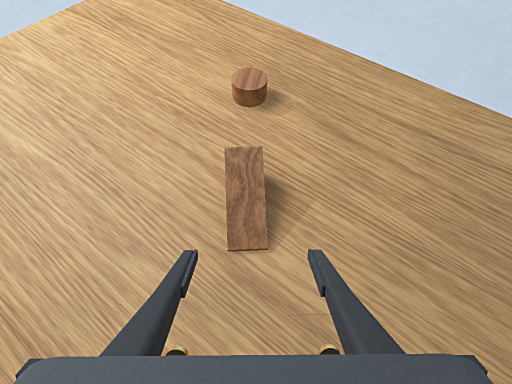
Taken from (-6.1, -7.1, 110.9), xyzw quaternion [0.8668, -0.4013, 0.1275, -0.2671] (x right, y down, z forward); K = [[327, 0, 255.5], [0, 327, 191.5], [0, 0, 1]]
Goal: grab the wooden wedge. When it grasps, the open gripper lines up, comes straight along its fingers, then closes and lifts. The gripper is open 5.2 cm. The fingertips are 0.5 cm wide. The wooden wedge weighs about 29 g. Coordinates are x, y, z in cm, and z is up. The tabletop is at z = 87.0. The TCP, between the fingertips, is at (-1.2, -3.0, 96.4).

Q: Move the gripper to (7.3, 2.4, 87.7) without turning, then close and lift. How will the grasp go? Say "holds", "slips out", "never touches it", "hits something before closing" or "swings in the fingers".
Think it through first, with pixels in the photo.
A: Open fingertips: (239, 188) and (299, 188)
Their height above the table: 0.7 cm
Way in: a finger hits the wooden wedge at (237, 198).
Answer: hits something before closing
